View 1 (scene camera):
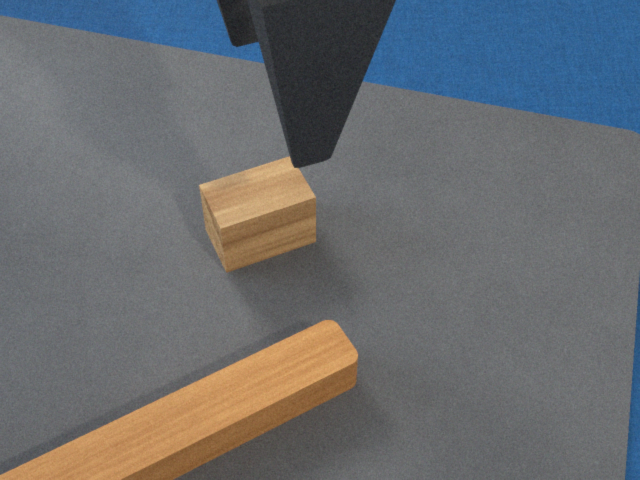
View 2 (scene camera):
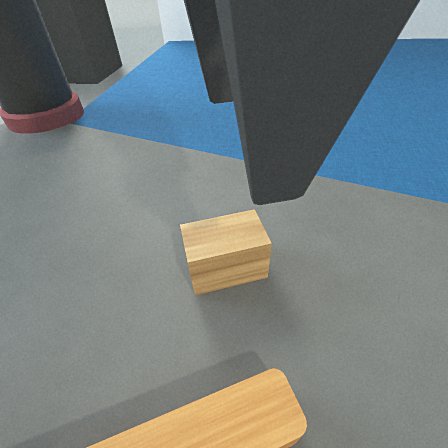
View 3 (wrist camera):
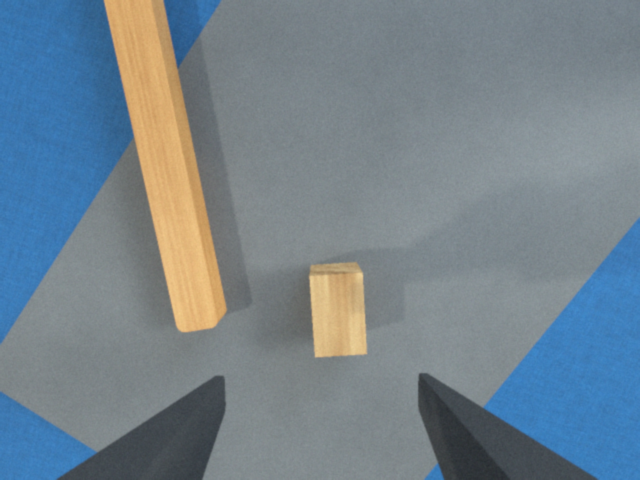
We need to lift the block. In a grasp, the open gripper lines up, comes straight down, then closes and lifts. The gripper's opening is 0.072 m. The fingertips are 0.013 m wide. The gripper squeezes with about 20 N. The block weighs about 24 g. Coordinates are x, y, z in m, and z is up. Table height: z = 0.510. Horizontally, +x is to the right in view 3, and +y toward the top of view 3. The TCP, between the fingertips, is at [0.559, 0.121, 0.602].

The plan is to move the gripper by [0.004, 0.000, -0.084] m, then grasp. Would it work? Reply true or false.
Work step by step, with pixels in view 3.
Open fingertips: [268, 317] and [387, 316]
Their height above the table: 0.008 m
Way in: clear.
The fingers overlap it by 0.024 m from their tips.
Width at the pads: 0.028 m
Once gripped, the pads press on it head-on.
Weight: about 24 g
Center of mass: [337, 306], 0.009 m horizontally from the middle of where it's gripped
The pads can hold that.
Answer: true

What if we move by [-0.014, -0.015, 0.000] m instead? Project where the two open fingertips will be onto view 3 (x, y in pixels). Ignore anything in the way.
[190, 429] and [381, 427]

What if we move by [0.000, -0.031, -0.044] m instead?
[249, 403] and [392, 401]

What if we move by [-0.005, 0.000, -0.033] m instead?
[232, 354] and [387, 352]

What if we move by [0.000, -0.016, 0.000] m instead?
[226, 432] and [416, 430]

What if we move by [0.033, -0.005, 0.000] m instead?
[314, 405] and [506, 403]

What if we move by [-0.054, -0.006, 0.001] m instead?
[79, 408] and [273, 406]

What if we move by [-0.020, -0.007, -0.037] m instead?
[204, 364] and [354, 362]
